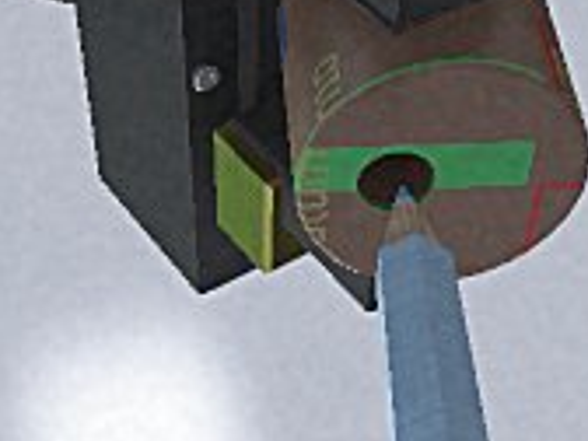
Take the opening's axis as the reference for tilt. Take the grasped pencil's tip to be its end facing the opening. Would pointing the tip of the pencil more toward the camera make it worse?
No
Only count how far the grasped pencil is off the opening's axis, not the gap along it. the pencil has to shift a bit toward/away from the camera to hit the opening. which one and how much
away, 4.5 mm
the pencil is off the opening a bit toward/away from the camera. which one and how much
toward, 4.5 mm
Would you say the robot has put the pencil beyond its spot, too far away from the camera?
No
